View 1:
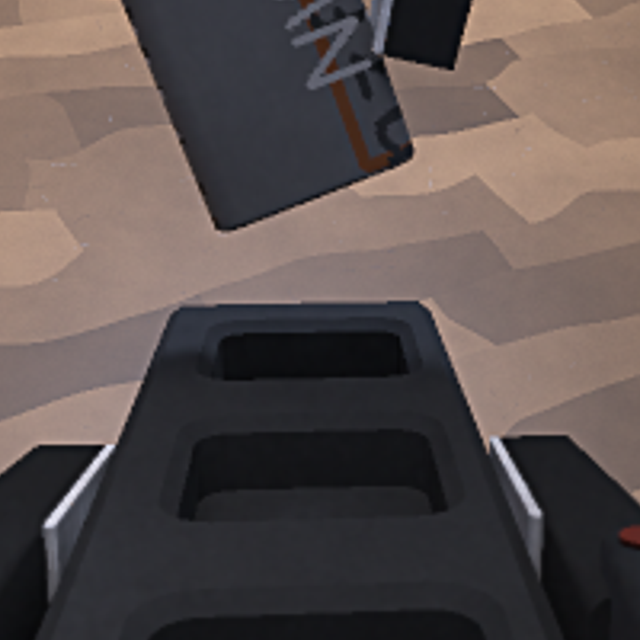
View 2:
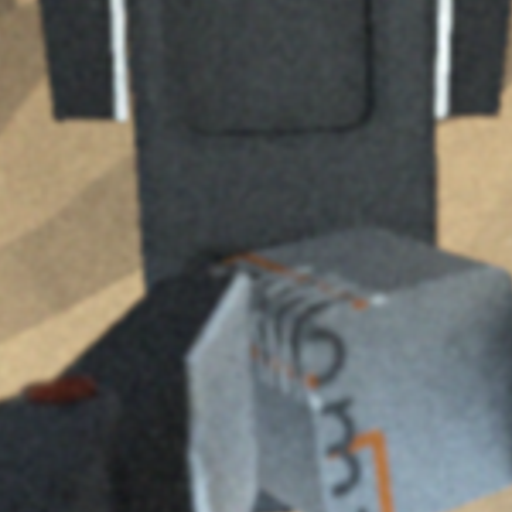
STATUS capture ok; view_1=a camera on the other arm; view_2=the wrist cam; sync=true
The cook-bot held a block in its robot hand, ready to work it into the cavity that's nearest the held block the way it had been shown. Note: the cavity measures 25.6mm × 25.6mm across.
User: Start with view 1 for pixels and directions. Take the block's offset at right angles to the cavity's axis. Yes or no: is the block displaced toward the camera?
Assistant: Yes
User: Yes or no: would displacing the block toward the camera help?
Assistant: No
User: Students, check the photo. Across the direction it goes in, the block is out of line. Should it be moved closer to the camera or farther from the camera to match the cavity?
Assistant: Farther
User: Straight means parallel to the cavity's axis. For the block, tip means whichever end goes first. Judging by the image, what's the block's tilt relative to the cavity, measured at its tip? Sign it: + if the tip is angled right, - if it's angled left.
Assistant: 20°
